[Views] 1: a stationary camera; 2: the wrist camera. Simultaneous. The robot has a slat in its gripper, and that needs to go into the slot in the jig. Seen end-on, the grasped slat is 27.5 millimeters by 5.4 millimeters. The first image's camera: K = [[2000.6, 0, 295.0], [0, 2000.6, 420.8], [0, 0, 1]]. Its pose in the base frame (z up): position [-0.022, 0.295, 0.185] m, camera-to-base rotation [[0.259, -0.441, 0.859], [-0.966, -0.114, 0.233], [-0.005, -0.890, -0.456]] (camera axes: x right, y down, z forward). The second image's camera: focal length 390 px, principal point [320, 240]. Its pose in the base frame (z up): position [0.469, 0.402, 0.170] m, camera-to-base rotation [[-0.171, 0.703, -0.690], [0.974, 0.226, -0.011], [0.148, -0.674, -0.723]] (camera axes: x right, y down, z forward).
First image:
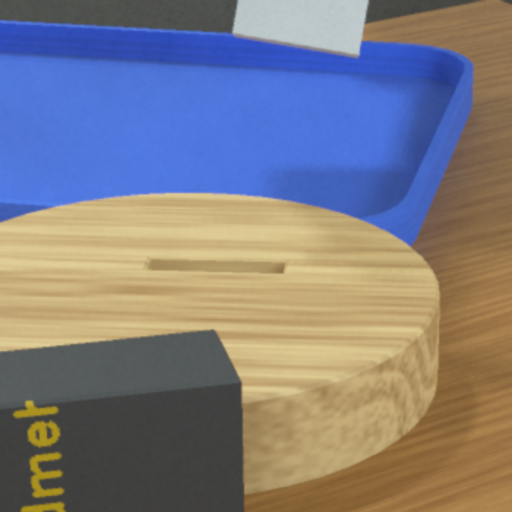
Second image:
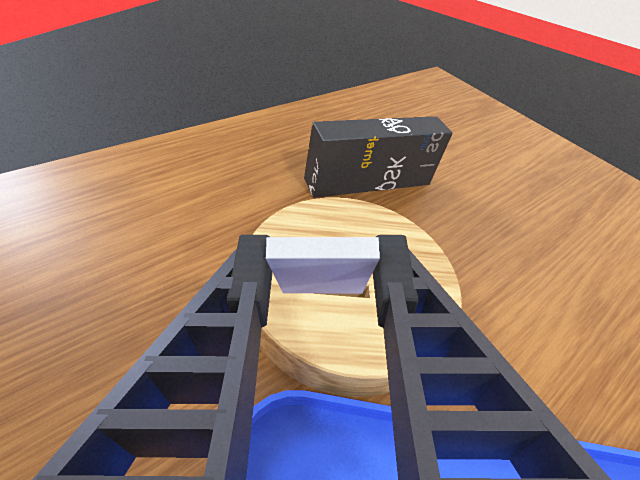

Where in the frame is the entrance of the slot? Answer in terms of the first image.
[216, 264]

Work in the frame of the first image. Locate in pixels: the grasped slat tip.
[295, 45]

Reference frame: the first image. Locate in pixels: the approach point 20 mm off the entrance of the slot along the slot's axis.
[213, 175]

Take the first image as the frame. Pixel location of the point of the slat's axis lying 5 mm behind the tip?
[299, 23]

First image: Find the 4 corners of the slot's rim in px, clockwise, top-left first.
[150, 256], [285, 259], [282, 272], [145, 268]

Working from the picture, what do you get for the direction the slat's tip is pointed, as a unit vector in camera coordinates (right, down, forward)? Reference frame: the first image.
[-0.17, 0.98, 0.06]

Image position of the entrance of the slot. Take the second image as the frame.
[339, 288]

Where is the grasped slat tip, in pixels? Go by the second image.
[322, 286]

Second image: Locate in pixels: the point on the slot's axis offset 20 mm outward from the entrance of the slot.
[348, 262]

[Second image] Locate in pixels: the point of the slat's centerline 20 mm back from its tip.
[322, 272]

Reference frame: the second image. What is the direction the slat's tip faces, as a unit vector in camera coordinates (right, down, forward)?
[0.01, 0.32, 0.95]

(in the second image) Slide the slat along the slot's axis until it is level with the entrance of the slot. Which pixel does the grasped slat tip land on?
[308, 341]

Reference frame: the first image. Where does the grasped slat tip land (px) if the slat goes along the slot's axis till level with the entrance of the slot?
[296, 217]

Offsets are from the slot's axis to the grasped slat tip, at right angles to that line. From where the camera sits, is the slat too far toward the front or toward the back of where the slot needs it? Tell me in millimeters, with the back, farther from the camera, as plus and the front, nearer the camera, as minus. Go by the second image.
-31.5 mm

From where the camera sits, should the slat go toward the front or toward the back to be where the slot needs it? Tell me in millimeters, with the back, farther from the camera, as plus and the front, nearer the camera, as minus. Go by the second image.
+31.5 mm

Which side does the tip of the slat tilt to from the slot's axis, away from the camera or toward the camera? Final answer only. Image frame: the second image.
away

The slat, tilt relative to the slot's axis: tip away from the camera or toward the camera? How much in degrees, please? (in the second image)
26° away

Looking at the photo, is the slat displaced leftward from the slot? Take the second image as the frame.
Yes
